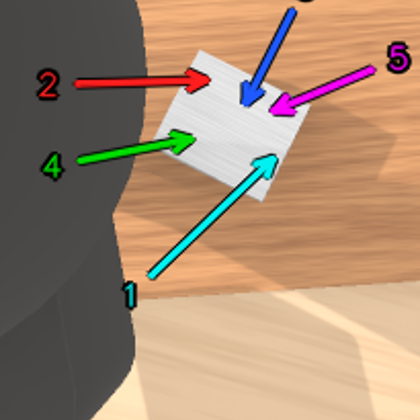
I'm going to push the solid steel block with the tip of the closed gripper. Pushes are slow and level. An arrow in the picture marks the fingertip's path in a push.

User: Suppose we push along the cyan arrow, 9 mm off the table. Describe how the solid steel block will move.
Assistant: It slides, and turns counterclockwise by about 45° (seen from above).
